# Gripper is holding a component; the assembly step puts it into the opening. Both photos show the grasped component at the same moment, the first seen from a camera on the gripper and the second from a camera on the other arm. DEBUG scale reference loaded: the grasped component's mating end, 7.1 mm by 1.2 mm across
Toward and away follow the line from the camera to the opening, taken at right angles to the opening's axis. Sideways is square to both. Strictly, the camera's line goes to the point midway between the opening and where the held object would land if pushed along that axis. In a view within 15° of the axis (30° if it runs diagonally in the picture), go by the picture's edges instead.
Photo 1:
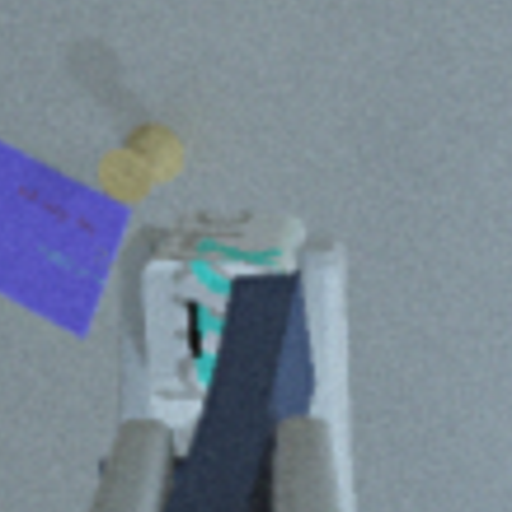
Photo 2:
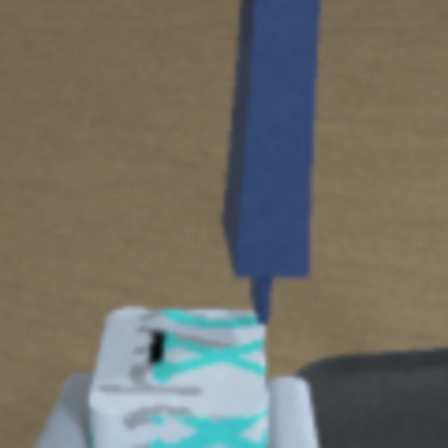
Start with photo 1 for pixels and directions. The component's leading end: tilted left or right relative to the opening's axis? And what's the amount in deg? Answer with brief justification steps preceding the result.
Leading end at (280, 304)
30 mm back along its center line: (249, 440)
If it were straight, that would be at (233, 437)
The difference has a component of 16.1 px right
At about 11.26 px/mm, that's 16.1 / 11.26 = 1.4 mm
Its back end leans asin(1.4 / 30) = 3° that way, so its leading end points left
Answer: 3 degrees left
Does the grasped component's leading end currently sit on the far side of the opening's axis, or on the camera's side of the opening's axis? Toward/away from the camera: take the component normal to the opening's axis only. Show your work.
Photo 1: leading end at (280, 304), opening at (194, 329)
Photo 2: leading end at (259, 308), opening at (157, 346)
Let g be the gap along the axis, d the offset away from photo 1's camera, and s the offset to the right in photo 1
s ≈ 7.7 mm
In photo 1 it looks -6.4 mm out along the axis: 0.47 g + 0.88 d - 0.04 s = -6.4
In photo 2 it looks 3.7 mm out along the axis: 0.87 g - 0.44 d - 0.21 s = 3.7
Solving: g = 2.1 mm, d = -8.0 mm
Answer: camera's side
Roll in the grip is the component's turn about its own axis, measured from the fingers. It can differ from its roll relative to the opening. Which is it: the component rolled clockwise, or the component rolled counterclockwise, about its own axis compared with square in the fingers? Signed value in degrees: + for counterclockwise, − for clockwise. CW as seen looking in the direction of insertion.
6
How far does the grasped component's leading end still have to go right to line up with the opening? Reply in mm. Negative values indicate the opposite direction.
-7.7
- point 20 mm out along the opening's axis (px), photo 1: (154, 411)
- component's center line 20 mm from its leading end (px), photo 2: (270, 126)
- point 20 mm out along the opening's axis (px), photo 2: (153, 161)
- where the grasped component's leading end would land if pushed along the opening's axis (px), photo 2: (258, 326)
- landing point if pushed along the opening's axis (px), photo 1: (283, 296)
